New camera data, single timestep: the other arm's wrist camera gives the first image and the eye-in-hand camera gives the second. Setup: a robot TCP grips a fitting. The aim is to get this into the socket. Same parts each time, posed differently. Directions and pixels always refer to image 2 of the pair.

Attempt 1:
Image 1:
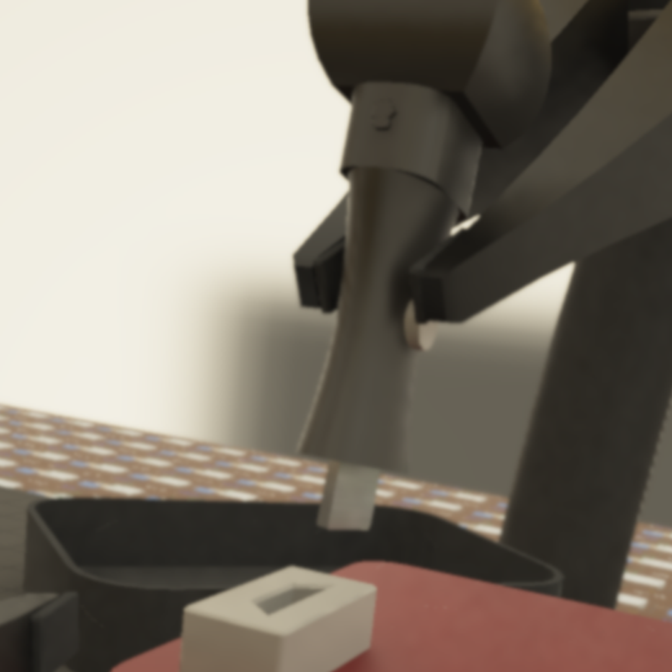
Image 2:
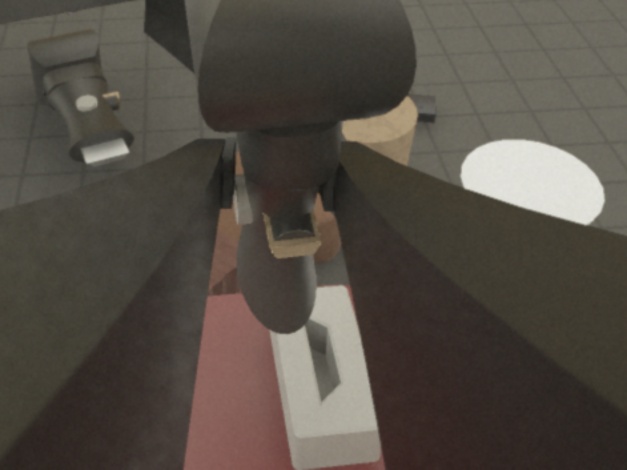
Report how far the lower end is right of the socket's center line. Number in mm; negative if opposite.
-8.7

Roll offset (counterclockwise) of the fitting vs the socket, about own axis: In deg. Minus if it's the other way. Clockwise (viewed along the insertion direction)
+1

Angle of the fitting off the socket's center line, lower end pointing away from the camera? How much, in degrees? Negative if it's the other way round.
+9
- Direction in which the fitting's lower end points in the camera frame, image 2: [0.00, 0.73, 0.68]

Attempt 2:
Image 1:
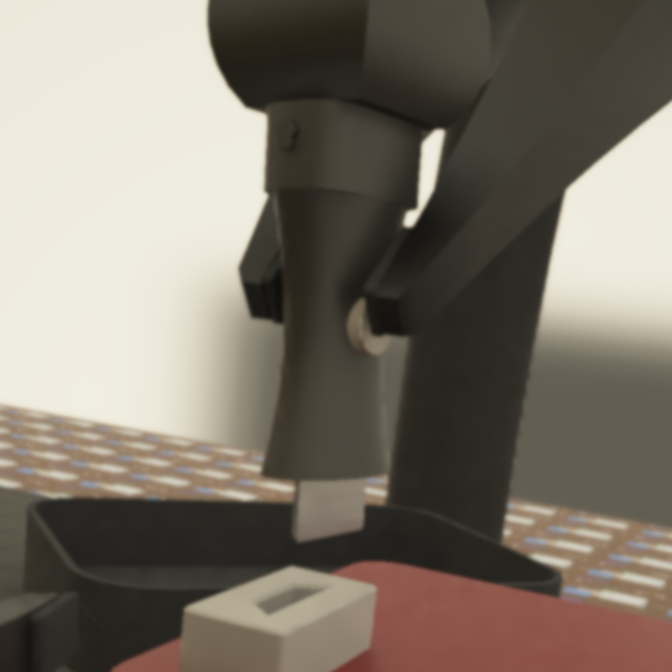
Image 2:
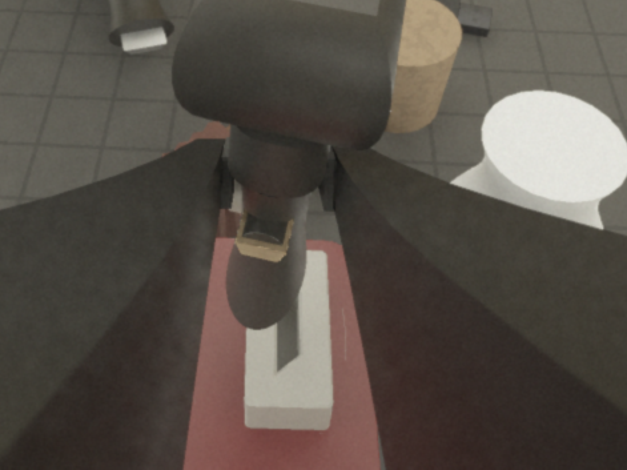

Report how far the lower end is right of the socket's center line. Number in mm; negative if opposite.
-4.6

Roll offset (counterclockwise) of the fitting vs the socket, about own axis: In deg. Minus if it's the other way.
-11
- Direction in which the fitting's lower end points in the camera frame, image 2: [-0.05, 0.70, 0.71]

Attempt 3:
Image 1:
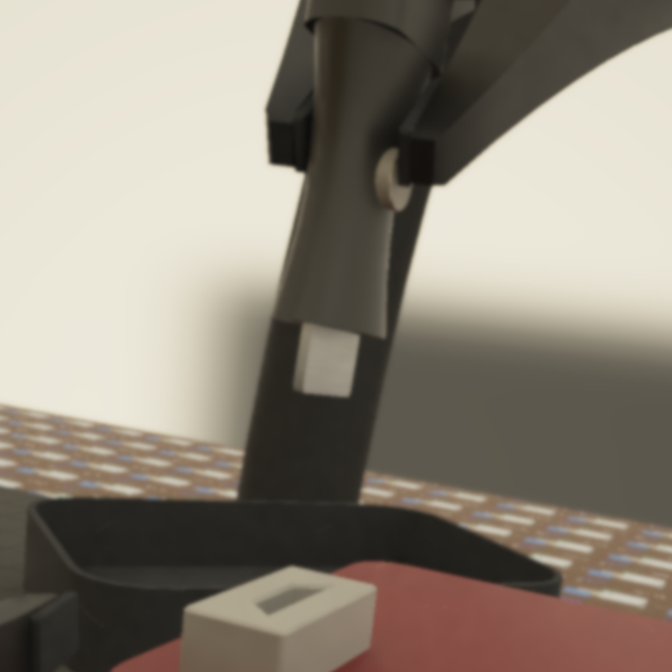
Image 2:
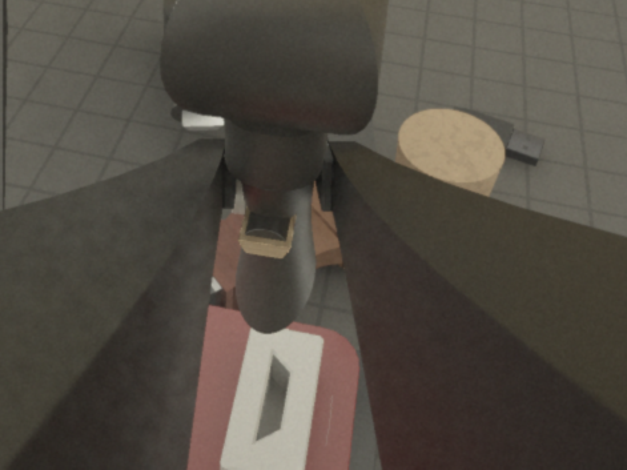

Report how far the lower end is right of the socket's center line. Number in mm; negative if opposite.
-2.0

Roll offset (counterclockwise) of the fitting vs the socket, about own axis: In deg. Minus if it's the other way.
0

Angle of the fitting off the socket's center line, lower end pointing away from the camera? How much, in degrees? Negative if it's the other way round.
+4
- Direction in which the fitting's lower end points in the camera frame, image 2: [0.00, 0.73, 0.68]

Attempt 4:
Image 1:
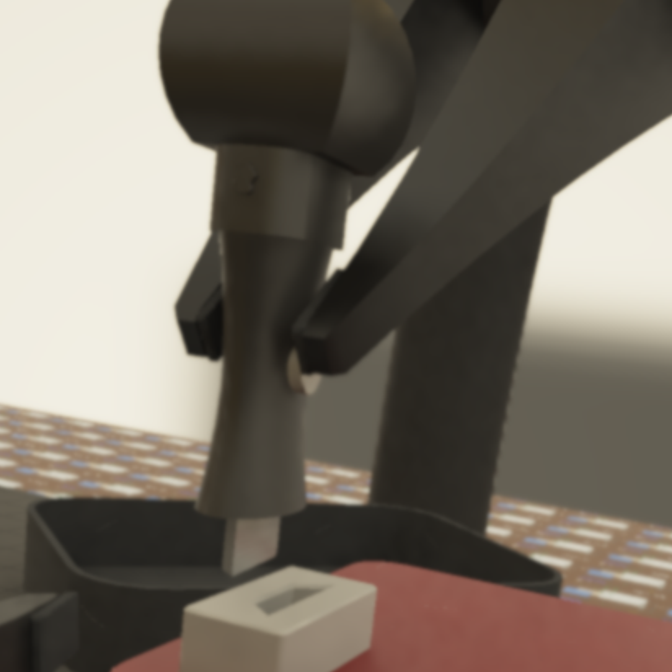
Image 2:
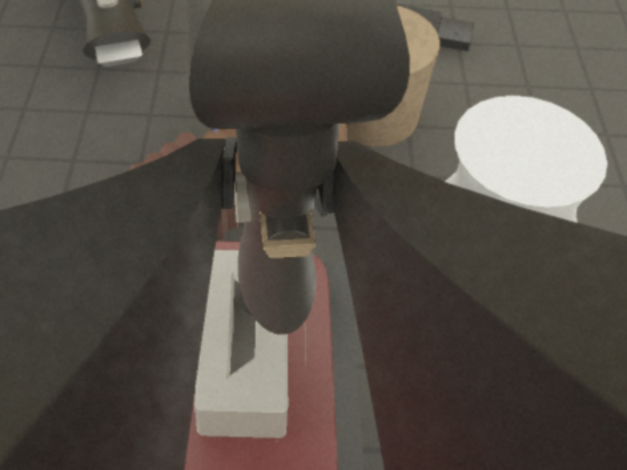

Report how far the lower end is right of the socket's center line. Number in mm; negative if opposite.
+5.3

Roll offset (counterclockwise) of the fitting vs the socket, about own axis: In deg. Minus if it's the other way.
+5

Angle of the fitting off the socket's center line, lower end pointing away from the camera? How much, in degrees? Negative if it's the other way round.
0
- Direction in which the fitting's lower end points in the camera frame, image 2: [0.00, 0.73, 0.68]
